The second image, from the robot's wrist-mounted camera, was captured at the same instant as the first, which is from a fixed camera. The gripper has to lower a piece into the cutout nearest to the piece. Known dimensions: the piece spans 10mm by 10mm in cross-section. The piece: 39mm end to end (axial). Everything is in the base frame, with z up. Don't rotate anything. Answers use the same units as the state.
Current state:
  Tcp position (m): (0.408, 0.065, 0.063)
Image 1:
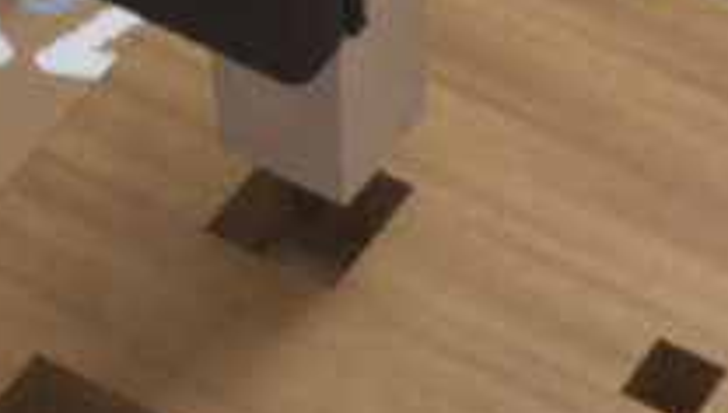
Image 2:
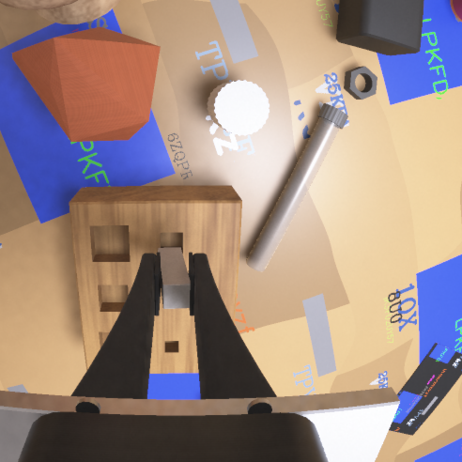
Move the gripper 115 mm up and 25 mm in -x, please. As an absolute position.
(0.383, 0.065, 0.178)
